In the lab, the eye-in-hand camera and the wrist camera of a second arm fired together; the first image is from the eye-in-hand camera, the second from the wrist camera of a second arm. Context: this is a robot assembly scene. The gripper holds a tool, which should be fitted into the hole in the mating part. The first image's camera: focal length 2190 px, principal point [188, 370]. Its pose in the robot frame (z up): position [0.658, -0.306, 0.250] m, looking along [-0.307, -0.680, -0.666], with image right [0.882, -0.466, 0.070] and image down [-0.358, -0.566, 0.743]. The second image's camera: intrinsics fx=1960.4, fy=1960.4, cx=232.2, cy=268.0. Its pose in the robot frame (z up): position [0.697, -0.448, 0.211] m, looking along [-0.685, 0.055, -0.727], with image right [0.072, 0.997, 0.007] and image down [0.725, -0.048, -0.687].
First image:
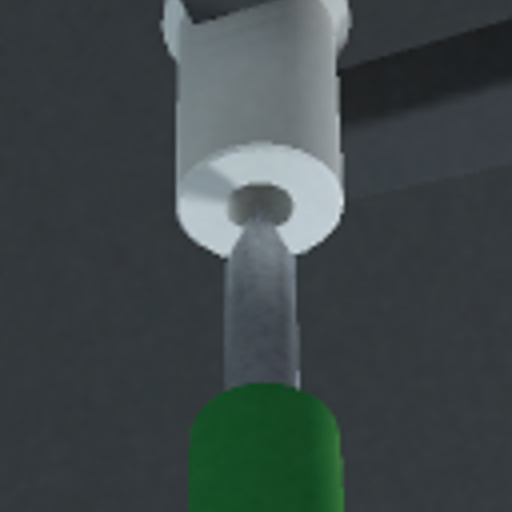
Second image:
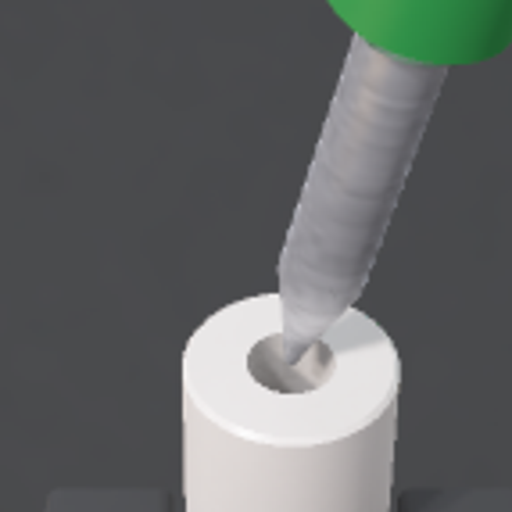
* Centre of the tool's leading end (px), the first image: [259, 209]
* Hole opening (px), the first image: [259, 207]
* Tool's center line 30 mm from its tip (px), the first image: [263, 417]
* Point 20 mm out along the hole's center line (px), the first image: [262, 379]
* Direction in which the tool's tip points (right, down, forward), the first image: [0.01, -0.61, 0.79]
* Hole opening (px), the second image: [291, 362]
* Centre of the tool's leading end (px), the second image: [290, 360]
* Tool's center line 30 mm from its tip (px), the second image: [407, 35]
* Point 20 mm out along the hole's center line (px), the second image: [297, 136]
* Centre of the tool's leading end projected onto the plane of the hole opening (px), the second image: [290, 362]
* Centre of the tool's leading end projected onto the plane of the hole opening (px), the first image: [259, 207]

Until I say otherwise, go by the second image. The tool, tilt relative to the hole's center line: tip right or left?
Left

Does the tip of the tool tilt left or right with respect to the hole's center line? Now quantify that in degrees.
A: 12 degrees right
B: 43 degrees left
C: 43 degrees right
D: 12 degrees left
D

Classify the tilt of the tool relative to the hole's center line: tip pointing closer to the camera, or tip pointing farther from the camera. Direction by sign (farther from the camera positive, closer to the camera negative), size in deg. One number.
+4

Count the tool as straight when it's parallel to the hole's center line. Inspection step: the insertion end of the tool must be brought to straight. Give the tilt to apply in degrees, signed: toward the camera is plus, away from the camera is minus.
4°

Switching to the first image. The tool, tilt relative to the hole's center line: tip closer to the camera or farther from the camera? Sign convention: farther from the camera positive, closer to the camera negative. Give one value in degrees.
+13

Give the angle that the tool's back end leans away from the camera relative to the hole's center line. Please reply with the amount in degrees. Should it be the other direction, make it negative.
-13

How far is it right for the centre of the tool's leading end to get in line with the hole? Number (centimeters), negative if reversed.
0.00
